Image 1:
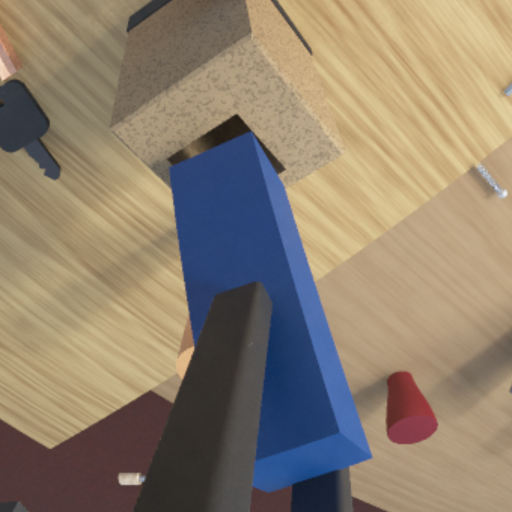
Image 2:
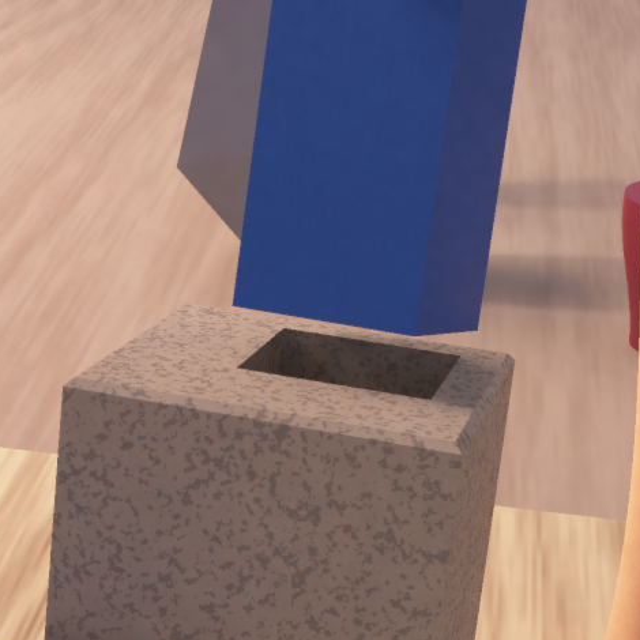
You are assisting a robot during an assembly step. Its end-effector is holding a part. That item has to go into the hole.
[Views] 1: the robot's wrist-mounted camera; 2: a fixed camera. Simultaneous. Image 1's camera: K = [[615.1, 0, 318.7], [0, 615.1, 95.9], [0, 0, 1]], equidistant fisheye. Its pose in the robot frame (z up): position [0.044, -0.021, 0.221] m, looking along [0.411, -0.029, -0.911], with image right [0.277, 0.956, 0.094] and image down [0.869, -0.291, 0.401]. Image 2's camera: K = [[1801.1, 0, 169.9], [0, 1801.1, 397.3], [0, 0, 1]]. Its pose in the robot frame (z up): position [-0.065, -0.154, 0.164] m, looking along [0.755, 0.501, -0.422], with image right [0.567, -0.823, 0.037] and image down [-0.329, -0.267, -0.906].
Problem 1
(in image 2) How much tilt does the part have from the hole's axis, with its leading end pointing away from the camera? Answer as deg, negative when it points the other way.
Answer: -8
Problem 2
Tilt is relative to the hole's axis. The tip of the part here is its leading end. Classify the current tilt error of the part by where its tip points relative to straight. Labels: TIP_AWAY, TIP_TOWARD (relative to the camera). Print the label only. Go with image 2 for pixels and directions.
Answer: TIP_TOWARD
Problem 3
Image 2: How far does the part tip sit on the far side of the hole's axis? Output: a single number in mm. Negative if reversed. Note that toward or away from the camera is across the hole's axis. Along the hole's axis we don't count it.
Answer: 0
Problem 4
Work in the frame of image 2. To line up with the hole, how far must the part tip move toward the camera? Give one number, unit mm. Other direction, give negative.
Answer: 0
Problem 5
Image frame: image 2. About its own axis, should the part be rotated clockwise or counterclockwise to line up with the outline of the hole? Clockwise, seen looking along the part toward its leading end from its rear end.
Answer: counterclockwise
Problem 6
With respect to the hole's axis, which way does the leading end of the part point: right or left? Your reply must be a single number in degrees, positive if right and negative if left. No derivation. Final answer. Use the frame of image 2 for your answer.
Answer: -1
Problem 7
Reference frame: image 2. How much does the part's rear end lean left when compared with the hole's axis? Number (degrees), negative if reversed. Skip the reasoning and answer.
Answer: -1
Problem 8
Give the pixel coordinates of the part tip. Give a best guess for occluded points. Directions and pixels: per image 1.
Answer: (228, 177)
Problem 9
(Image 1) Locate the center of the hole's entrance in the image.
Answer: (227, 164)
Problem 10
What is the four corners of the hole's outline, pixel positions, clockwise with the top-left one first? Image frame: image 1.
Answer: (166, 158), (236, 113), (286, 169), (218, 210)
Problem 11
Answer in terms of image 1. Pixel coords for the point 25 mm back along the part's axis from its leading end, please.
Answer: (244, 248)
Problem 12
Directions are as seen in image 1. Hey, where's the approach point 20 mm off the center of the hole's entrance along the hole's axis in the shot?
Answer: (231, 211)
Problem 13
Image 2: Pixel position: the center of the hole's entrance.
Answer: (352, 361)
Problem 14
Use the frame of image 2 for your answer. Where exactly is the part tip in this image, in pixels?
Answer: (357, 318)
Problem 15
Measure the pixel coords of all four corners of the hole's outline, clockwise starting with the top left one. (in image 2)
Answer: (236, 368), (283, 327), (461, 355), (430, 400)
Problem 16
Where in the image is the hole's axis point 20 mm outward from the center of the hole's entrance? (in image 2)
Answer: (370, 208)
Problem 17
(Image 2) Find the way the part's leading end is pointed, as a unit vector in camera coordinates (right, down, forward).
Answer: [-0.12, 0.98, 0.13]
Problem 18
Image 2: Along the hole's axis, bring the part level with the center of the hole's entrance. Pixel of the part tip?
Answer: (352, 361)
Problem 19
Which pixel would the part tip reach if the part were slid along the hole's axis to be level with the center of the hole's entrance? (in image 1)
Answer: (227, 164)
